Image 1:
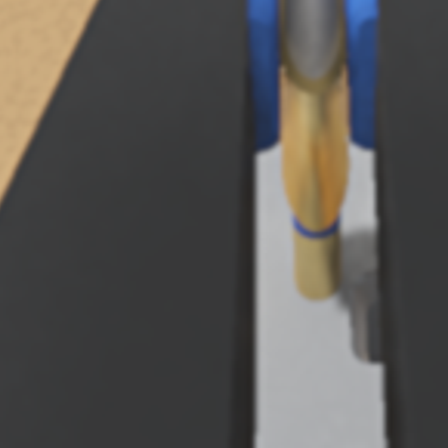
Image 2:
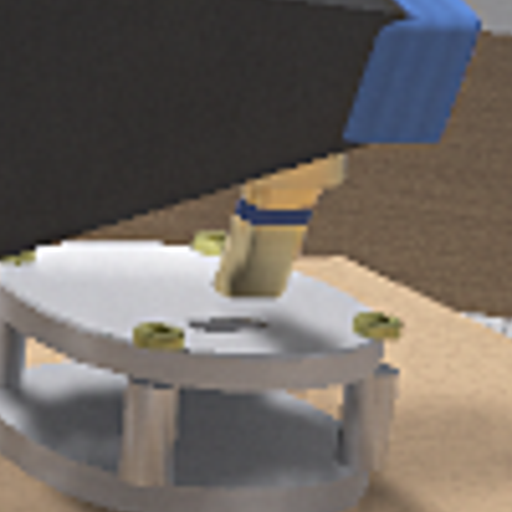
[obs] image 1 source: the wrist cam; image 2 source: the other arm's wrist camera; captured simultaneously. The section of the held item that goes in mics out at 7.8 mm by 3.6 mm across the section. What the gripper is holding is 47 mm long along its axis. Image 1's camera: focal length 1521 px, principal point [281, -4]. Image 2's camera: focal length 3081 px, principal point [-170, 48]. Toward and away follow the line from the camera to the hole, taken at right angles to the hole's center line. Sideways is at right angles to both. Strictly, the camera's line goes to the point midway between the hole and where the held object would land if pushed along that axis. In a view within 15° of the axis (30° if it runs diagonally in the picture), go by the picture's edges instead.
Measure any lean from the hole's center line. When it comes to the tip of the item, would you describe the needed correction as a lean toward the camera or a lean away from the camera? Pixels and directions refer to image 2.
Toward

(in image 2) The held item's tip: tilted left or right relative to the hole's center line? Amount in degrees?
left, 11°

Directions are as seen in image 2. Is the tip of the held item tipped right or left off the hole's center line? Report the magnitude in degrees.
left, 11°

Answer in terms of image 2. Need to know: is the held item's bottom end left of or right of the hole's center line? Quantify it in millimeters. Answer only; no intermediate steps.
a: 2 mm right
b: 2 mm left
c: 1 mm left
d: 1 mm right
a

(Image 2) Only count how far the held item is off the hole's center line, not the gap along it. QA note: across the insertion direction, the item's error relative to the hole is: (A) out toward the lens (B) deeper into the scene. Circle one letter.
B

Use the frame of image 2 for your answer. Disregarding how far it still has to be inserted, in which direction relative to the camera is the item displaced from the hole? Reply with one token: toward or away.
away

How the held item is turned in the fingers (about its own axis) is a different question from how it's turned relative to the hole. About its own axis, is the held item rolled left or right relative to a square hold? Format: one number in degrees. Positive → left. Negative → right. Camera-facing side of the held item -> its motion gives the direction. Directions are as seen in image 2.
0
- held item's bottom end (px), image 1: [317, 261]
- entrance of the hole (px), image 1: [376, 316]
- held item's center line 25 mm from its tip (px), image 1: [313, 47]
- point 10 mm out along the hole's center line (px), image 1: [336, 246]
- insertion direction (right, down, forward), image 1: [0.34, 0.65, 0.68]
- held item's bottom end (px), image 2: [248, 289]
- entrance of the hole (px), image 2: [227, 324]
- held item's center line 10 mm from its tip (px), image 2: [277, 202]
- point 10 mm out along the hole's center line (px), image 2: [238, 223]
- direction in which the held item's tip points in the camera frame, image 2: [-0.22, 0.87, 0.45]
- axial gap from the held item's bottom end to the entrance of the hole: 2 mm
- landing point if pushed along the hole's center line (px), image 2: [245, 311]
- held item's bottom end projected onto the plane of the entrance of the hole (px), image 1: [326, 276]

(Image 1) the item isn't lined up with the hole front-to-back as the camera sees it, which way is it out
back, away from the camera

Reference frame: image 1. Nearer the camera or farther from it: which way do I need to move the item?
Nearer the camera.
